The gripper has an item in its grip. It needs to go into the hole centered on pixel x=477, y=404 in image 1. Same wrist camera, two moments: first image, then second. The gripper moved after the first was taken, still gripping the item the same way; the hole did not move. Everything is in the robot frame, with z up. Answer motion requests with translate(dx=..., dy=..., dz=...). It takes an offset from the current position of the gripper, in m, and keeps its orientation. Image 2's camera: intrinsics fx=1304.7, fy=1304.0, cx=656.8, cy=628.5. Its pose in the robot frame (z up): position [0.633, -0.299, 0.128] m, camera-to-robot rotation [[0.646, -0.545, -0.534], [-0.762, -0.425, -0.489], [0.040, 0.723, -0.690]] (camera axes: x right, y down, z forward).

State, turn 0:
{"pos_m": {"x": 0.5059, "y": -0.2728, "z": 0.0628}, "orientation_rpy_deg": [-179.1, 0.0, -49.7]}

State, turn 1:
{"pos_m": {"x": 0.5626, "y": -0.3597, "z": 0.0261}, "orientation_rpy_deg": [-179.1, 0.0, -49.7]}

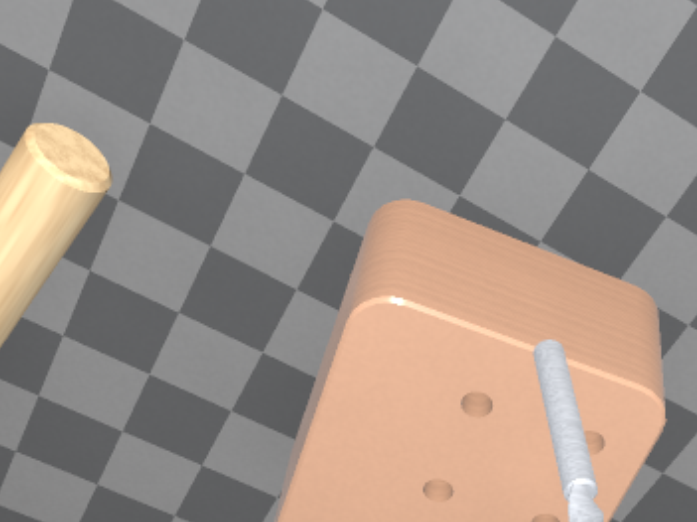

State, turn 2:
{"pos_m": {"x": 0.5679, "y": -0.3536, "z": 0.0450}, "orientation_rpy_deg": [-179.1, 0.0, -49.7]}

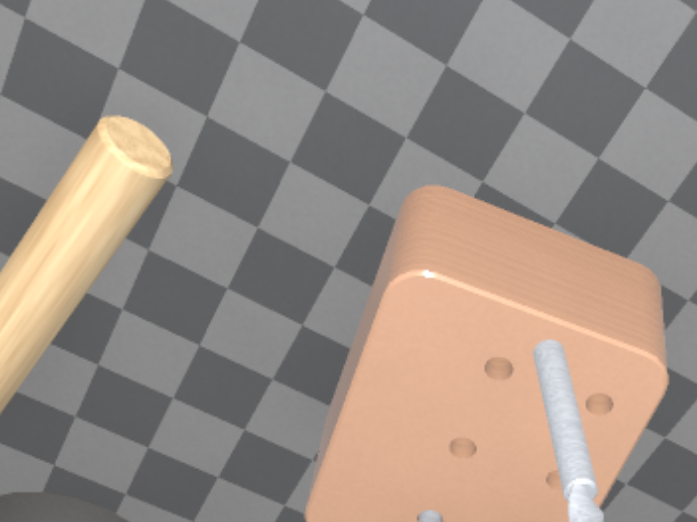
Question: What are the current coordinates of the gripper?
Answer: {"x": 0.5679, "y": -0.3536, "z": 0.0450}

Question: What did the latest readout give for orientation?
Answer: [-179.1, 0.0, -49.7]

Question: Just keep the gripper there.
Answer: translate(dx=0.0000, dy=0.0000, dz=0.0000)

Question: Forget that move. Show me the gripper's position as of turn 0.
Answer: {"x": 0.5059, "y": -0.2728, "z": 0.0628}
